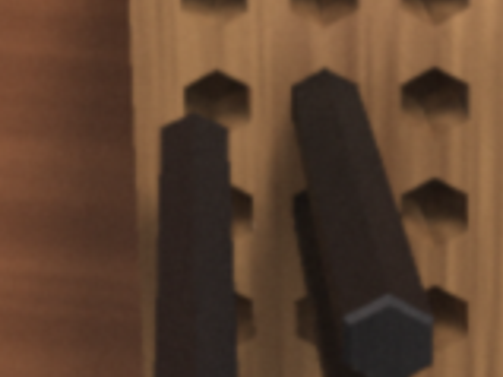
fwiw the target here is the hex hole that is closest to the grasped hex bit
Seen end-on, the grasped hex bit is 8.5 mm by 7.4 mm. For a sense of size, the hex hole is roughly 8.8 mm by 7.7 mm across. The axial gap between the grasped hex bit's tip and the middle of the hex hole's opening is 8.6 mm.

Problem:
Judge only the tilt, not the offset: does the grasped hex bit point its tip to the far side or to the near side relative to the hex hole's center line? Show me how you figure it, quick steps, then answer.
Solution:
If it were straight, the grasped hex bit would be seen about 26° from end-on
It's seen about 40° from end-on
Its tail end leans 40 - 26 = 14° to the far side, so its tip points to the near side
Answer: near side
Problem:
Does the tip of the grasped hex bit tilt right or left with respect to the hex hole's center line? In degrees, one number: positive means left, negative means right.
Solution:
-2
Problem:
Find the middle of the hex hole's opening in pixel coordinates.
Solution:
[217, 104]
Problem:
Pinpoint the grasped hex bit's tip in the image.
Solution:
[194, 139]
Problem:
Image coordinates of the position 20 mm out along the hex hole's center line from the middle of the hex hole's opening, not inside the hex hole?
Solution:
[225, 190]
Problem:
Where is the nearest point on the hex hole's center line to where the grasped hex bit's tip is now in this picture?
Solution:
[220, 139]
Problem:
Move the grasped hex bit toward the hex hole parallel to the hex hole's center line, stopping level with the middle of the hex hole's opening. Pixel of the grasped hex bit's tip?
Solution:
[192, 105]
